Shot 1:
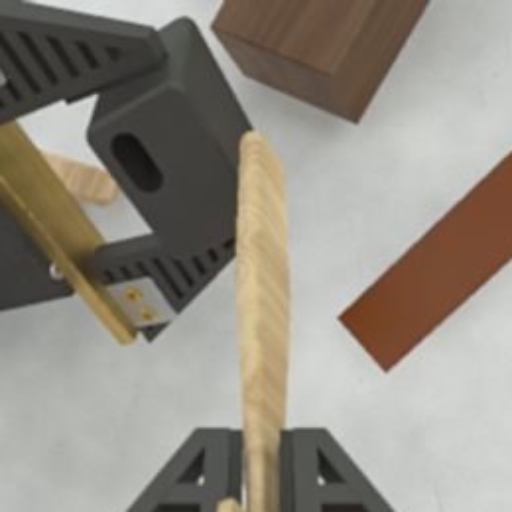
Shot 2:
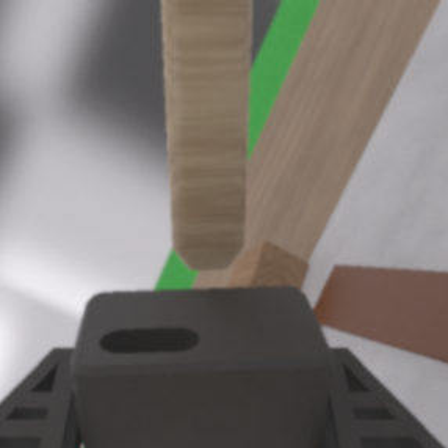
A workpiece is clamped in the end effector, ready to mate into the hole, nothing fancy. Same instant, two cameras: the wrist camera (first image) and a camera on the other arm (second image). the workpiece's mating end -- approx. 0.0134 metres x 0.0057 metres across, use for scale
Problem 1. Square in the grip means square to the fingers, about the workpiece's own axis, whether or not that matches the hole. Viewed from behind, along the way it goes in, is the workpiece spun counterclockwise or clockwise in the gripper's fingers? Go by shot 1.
counterclockwise

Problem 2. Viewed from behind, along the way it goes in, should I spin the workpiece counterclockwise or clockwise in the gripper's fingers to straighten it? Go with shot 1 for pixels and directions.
clockwise

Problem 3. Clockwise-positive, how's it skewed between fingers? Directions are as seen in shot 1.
-31°

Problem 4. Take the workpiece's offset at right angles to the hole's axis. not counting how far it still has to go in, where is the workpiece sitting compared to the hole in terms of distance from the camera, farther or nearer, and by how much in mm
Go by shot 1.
nearer, 8 mm

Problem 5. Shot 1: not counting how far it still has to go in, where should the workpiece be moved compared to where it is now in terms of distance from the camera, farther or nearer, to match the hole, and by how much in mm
farther, 8 mm

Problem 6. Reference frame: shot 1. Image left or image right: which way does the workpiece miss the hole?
Image right

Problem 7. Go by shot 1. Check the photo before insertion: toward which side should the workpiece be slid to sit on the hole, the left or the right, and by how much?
The left, 27 mm

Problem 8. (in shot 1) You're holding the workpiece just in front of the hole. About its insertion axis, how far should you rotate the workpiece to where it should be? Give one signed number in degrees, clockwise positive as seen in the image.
+3°

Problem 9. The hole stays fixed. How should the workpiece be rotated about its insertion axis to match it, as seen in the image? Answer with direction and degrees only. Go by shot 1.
clockwise 3 degrees
